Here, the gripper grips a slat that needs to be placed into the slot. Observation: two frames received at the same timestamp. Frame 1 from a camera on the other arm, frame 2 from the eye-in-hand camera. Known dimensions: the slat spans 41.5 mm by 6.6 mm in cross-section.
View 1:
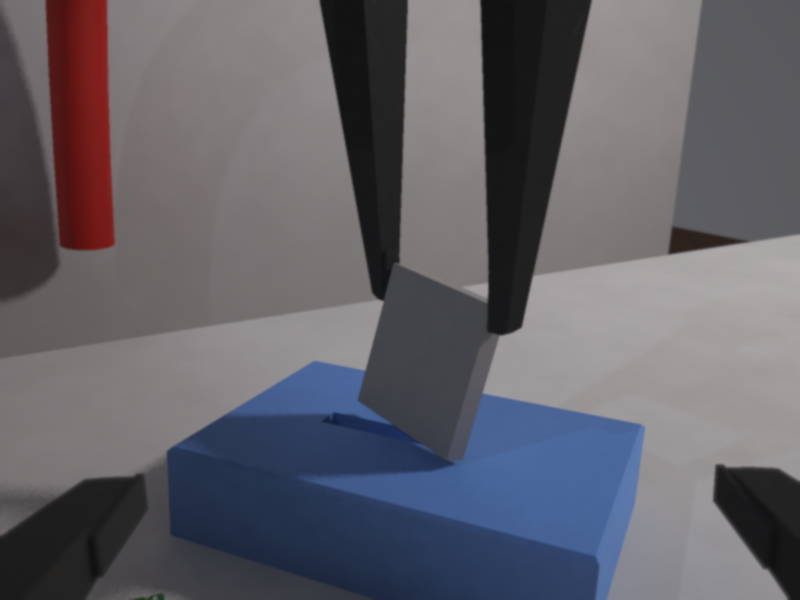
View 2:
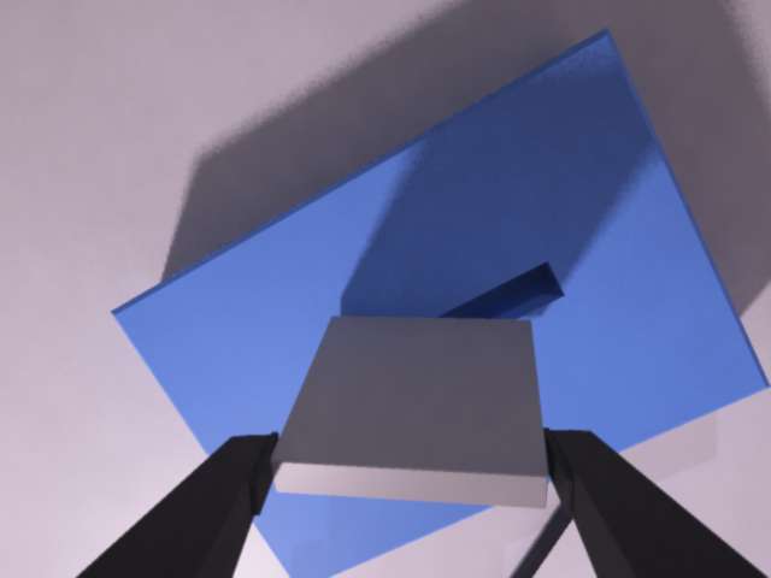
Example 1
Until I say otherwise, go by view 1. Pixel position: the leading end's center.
(407, 428)
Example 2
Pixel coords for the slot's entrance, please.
(390, 430)
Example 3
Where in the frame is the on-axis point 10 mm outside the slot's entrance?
(392, 400)
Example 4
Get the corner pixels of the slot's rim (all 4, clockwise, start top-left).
(320, 421), (333, 411), (463, 440), (454, 452)
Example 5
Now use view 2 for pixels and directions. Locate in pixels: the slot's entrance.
(463, 324)
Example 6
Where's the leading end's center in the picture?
(429, 330)
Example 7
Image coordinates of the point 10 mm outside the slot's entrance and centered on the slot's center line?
(465, 340)
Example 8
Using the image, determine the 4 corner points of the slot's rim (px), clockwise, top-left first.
(367, 352), (547, 261), (565, 295), (385, 383)
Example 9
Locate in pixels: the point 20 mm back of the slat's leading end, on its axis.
(420, 387)
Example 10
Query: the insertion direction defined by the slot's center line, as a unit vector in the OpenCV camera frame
[0.08, -0.26, 0.96]
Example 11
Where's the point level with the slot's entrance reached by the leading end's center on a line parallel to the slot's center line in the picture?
(429, 325)
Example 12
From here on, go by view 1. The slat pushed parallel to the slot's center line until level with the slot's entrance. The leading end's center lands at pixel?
(406, 439)
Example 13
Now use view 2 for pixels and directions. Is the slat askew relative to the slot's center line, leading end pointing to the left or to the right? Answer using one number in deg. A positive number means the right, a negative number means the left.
4.4
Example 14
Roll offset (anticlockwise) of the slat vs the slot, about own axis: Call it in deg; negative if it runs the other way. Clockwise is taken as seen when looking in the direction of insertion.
-27.4
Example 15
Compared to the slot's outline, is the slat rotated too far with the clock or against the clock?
with
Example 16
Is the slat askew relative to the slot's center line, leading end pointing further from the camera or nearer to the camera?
nearer
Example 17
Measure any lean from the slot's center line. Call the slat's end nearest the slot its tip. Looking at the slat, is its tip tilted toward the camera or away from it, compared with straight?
toward
